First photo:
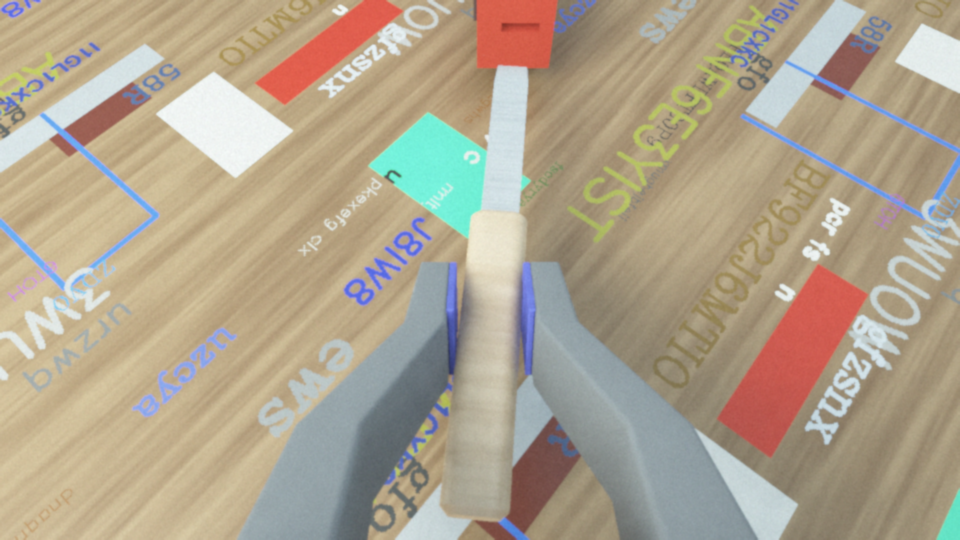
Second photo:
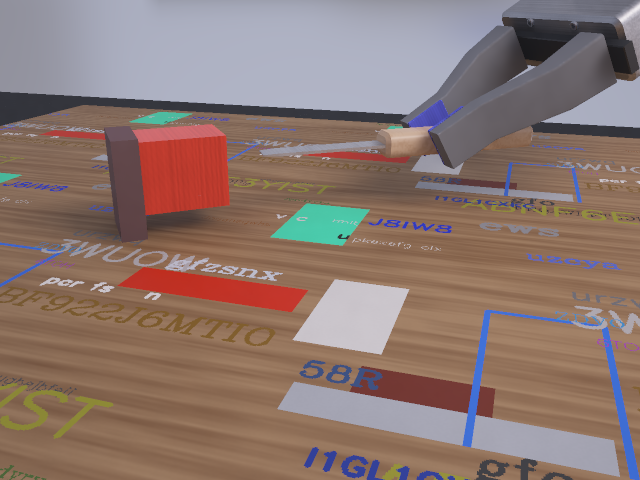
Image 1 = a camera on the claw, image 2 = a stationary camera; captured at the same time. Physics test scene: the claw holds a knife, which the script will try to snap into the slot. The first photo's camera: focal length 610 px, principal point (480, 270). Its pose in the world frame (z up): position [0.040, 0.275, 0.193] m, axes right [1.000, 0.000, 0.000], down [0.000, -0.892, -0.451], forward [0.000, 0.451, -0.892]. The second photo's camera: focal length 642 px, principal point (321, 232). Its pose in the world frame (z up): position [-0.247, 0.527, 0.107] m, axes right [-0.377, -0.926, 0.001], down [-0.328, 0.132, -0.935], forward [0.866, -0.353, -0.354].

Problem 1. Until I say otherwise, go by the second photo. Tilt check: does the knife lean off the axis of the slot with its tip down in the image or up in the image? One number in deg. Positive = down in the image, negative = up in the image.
-1
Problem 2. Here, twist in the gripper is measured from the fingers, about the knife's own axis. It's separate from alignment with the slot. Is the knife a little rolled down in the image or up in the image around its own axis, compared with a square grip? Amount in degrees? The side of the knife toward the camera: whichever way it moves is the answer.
0°
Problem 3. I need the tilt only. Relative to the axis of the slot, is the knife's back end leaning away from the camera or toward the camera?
Toward
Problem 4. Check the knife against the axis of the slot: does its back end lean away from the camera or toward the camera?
Toward
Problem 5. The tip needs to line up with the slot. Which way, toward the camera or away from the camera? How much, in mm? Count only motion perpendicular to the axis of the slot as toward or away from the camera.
Away, 3 mm
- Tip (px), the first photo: (512, 67)
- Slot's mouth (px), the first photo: (520, 27)
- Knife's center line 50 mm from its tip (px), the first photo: (502, 182)
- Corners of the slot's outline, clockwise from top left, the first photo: (501, 23), (540, 23), (539, 31), (501, 31)
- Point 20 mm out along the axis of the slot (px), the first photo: (522, 67)
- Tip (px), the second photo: (261, 153)
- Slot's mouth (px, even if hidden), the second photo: (219, 156)
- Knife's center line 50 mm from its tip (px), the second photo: (356, 146)
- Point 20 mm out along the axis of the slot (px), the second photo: (258, 152)
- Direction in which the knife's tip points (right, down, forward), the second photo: [-0.96, 0.11, -0.27]
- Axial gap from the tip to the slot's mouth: 20 mm
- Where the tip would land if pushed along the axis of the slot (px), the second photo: (220, 157)
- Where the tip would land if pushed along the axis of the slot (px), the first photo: (511, 26)
